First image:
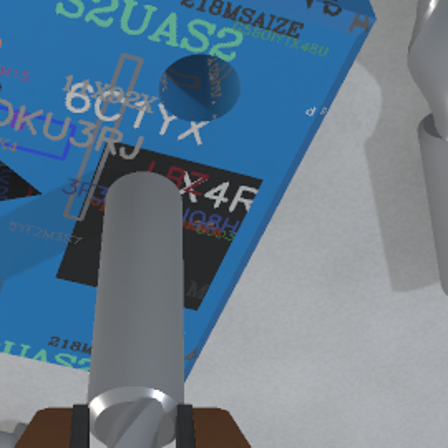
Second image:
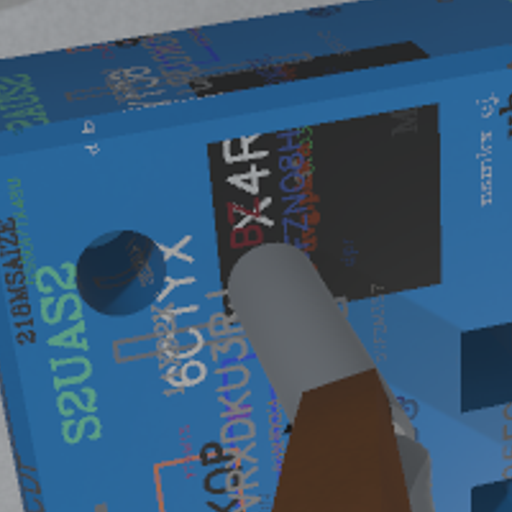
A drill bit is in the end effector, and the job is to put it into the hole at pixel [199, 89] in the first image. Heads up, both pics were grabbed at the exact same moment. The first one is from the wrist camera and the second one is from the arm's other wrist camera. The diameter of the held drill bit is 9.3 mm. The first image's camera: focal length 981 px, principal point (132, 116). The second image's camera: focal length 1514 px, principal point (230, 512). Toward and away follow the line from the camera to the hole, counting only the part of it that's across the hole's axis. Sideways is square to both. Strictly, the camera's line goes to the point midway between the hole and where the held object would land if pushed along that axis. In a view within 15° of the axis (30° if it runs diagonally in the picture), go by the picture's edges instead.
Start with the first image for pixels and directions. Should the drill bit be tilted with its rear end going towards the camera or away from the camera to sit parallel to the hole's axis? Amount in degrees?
away, 2°

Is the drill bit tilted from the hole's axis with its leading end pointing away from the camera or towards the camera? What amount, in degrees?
away, 2°

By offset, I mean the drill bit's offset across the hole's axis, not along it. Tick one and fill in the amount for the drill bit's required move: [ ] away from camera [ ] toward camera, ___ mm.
Toward camera, 13 mm
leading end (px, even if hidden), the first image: (144, 197)
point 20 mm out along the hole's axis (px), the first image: (208, 199)
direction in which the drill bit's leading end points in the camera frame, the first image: [0.04, -0.55, 0.83]
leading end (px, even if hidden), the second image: (269, 280)
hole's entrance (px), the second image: (121, 273)
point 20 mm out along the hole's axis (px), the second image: (159, 359)
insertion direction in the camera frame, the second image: [-0.24, -0.52, 0.82]
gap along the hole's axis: 4 mm
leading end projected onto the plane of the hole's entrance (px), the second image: (260, 266)
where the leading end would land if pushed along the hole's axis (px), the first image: (144, 178)
